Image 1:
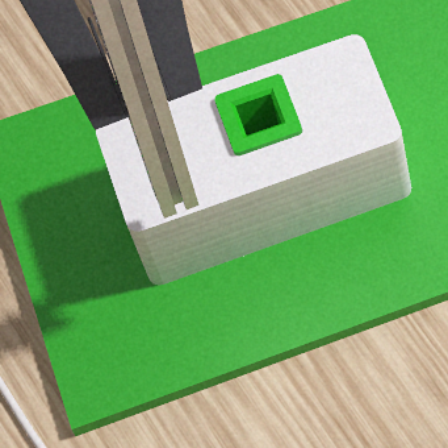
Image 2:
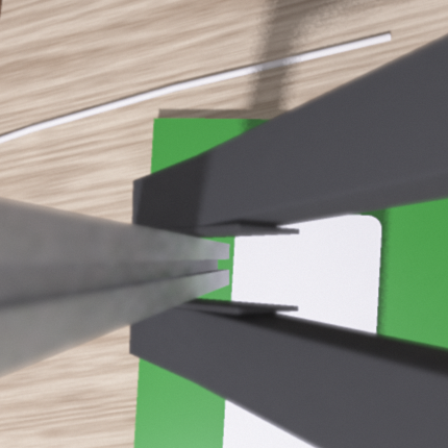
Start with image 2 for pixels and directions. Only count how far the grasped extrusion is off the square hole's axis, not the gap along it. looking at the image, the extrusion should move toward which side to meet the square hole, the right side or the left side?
the right side
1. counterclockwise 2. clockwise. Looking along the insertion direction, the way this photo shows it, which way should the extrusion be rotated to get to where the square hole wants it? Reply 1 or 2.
2
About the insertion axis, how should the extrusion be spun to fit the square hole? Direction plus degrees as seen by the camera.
CW 2°
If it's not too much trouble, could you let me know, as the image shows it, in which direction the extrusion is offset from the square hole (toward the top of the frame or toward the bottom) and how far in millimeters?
Toward the top of the frame, 31.1 mm
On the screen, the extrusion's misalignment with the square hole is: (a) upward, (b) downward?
(a) upward
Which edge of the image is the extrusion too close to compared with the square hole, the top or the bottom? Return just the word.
top
